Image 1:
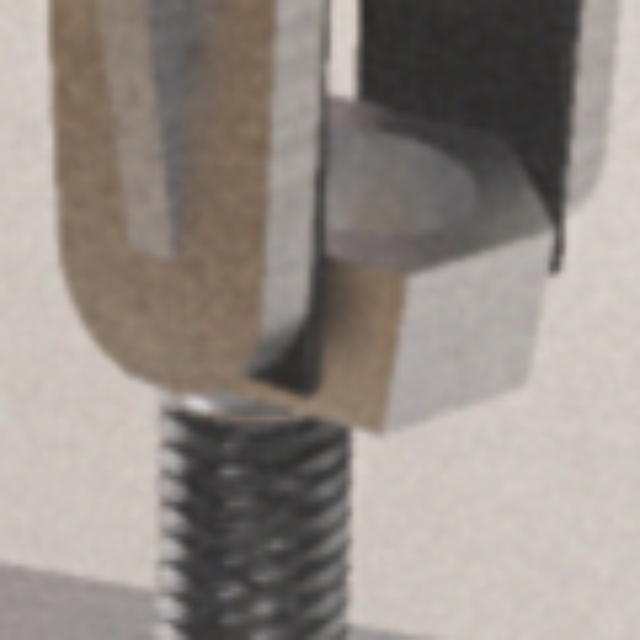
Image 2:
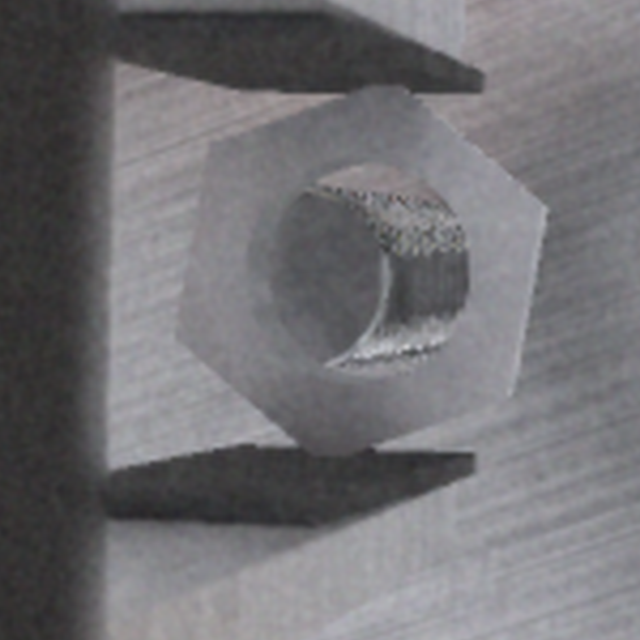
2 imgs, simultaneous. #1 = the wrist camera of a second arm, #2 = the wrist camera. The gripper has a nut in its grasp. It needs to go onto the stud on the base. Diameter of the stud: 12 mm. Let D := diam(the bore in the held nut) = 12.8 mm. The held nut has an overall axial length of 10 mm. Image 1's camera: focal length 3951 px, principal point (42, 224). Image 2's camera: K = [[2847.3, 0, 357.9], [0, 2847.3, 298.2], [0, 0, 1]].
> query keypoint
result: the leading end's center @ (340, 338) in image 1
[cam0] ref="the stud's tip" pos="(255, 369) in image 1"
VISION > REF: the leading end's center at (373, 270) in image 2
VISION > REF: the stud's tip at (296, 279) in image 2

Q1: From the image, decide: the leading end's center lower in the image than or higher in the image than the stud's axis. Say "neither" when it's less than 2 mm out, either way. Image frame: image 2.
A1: neither
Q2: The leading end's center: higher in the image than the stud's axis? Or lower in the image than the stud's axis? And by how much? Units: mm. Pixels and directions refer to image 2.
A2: 0.5 mm higher
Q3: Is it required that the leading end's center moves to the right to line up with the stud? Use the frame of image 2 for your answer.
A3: no
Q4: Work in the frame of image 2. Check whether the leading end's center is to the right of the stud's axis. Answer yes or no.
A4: yes
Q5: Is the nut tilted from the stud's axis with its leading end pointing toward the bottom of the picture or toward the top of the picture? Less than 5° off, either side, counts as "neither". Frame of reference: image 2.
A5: neither
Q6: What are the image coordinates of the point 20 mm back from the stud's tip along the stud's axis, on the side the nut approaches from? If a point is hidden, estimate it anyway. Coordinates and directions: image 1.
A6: (261, 45)
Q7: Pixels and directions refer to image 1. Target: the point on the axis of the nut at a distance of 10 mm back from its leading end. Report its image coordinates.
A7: (364, 183)
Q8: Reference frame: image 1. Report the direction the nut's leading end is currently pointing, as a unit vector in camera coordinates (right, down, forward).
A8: [-0.09, 0.88, 0.47]
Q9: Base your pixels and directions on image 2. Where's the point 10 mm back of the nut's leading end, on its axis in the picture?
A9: (357, 271)
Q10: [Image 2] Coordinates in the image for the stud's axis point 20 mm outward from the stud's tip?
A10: (202, 279)
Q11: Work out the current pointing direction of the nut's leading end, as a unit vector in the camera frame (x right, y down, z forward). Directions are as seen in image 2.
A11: [0.10, -0.01, 1.00]
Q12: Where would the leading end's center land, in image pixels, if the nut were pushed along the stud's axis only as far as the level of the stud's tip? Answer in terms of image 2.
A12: (386, 271)
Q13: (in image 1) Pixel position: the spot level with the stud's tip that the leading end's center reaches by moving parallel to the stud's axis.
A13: (339, 393)
